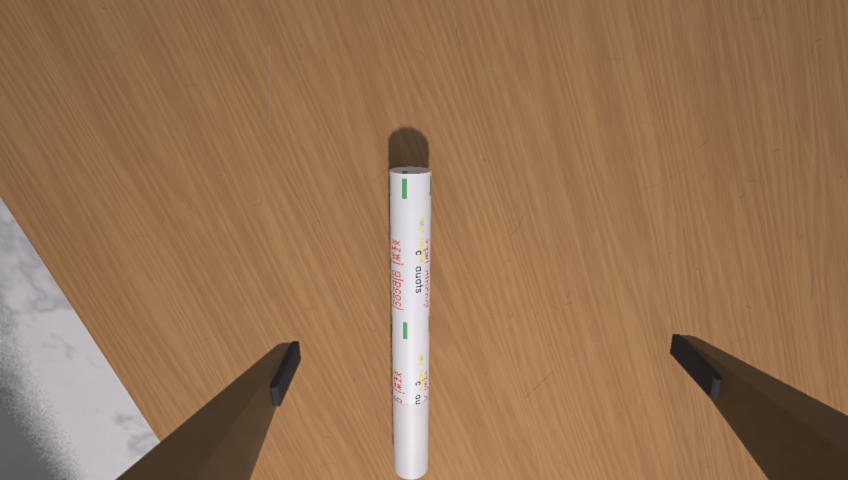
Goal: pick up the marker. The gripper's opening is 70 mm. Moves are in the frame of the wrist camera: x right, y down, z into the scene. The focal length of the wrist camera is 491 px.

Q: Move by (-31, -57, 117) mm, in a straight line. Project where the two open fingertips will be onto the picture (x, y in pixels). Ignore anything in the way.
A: (297, 156) and (460, 153)

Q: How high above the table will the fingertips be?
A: -16 mm

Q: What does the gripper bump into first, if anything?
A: The table
